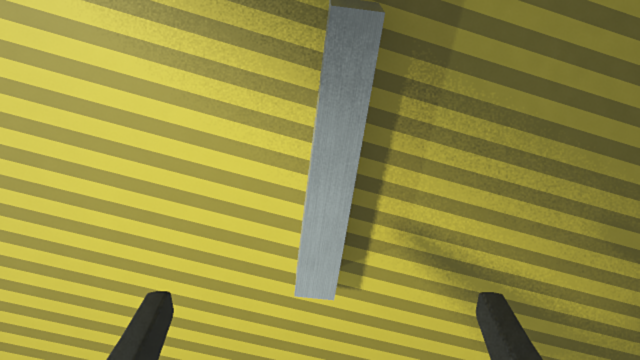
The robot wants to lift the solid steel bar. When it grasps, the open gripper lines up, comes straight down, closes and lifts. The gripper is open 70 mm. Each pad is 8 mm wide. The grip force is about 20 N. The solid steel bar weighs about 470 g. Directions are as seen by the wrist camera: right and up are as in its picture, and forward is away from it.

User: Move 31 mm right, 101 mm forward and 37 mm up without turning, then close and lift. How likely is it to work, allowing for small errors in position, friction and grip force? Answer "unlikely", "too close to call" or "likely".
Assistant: too close to call

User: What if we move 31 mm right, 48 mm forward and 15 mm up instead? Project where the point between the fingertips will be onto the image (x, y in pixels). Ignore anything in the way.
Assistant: (418, 220)

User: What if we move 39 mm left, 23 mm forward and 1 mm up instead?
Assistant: (182, 275)

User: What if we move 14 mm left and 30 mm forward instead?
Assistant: (276, 274)
